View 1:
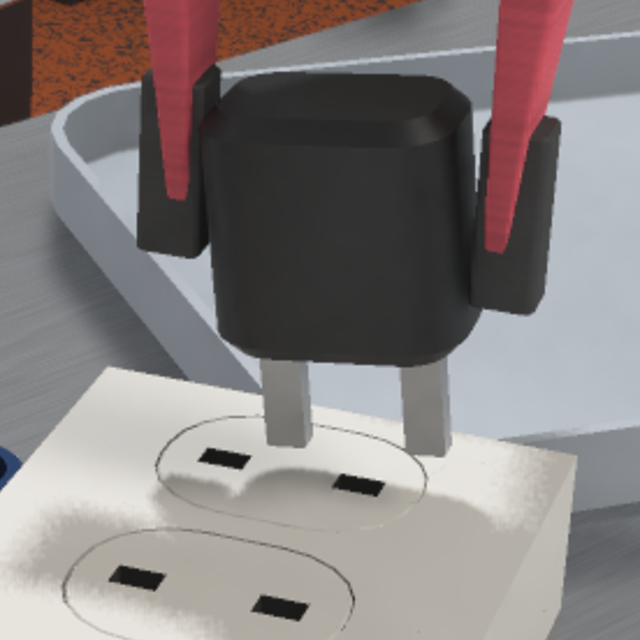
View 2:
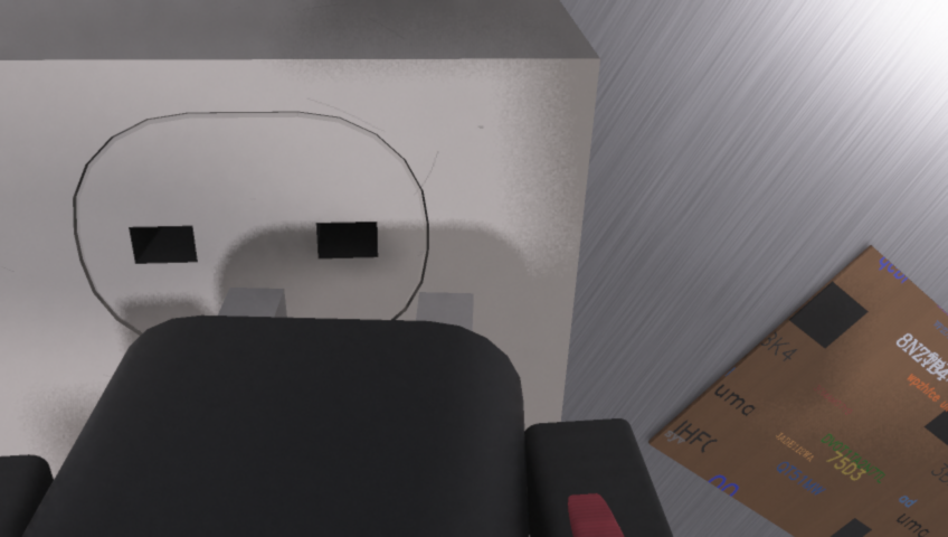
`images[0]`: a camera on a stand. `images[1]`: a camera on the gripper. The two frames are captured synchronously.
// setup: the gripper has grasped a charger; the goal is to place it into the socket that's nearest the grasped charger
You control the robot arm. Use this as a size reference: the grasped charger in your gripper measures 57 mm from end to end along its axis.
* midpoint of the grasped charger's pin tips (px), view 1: (359, 447)
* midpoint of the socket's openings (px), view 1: (291, 471)
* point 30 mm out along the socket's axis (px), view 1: (301, 298)
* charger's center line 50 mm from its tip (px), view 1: (336, 141)
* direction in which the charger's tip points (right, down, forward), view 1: [0.09, 0.89, 0.44]
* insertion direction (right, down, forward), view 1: [-0.04, 0.88, 0.47]
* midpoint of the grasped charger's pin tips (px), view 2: (353, 302)
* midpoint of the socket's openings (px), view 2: (256, 242)
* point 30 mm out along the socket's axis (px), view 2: (229, 399)
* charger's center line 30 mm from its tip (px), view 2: (310, 486)
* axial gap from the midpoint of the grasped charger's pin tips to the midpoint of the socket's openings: 8.5 mm
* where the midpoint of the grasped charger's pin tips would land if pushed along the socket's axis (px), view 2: (353, 265)
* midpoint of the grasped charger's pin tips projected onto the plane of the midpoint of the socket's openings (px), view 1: (355, 495)

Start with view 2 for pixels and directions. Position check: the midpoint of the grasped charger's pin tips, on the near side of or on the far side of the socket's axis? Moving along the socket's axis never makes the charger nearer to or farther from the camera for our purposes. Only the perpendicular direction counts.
far side

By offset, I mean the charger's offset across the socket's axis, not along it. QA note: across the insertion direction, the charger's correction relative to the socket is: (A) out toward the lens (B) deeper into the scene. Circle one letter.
A

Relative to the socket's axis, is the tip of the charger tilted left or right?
right

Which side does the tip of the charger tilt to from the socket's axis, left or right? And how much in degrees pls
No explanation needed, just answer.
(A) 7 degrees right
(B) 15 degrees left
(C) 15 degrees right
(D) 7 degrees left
A

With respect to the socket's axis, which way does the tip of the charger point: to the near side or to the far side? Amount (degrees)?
near side, 1 degree

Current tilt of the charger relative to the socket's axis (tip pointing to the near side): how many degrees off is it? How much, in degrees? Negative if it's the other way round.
1
